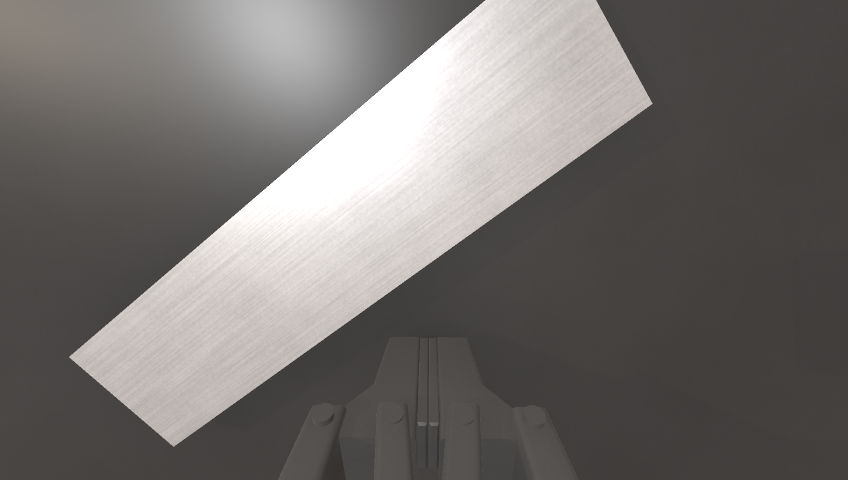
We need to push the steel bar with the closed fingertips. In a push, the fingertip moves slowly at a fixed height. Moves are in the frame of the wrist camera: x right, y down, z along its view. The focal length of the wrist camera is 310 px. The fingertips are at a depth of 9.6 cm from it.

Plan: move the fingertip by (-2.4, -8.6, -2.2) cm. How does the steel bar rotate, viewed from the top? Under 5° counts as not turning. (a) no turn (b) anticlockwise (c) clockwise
b
